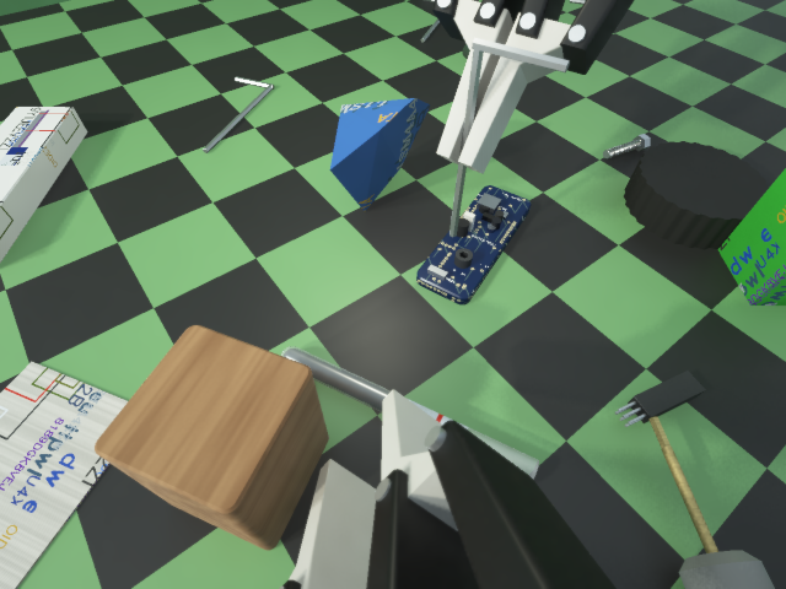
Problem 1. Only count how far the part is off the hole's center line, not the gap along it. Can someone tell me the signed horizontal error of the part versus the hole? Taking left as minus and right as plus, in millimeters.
-6.1 mm
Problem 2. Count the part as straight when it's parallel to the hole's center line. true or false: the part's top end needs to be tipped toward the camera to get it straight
true
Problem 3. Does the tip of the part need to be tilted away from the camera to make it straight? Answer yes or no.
yes
